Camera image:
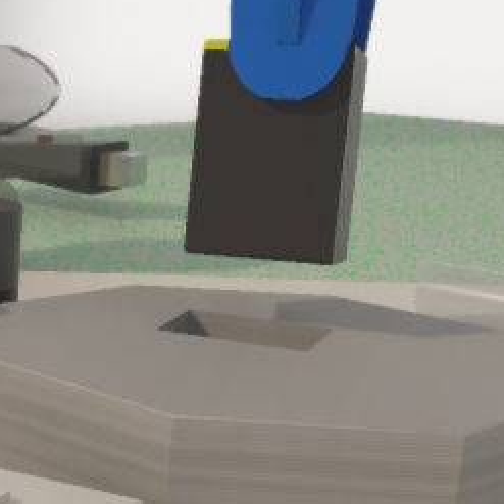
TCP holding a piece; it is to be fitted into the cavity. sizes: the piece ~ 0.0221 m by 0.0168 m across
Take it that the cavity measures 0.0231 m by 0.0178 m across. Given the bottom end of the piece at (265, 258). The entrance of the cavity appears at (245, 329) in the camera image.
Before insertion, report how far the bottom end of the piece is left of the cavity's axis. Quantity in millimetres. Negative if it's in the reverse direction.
-2.0
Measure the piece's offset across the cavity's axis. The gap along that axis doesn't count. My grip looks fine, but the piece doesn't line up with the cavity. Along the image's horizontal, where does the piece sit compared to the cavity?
To the right of it.
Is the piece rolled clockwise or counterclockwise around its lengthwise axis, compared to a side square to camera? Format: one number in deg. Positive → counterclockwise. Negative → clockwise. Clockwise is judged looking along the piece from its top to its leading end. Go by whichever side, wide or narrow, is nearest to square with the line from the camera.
-9
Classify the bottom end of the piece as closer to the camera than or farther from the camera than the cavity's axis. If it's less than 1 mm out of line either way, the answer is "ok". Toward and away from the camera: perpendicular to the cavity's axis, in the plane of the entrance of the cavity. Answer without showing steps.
farther
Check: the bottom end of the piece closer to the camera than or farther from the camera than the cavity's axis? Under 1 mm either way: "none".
farther
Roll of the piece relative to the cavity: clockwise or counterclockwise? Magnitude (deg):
4° counterclockwise
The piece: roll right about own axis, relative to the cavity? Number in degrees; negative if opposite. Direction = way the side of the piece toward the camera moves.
4
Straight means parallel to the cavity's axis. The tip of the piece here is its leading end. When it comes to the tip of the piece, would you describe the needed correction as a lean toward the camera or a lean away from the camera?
Away
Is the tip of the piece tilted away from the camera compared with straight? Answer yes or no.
no
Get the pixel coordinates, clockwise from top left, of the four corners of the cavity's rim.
(155, 329), (190, 309), (334, 329), (307, 351)
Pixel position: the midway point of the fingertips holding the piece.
(293, 104)
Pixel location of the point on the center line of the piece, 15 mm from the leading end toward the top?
(275, 160)
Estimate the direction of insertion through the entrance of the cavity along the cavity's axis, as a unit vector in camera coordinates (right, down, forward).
[-0.04, 0.97, 0.24]
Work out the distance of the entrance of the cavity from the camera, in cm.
23.0 cm
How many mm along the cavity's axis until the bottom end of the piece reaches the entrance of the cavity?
10.5 mm
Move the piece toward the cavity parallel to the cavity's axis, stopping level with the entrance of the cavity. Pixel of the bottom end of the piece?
(259, 324)
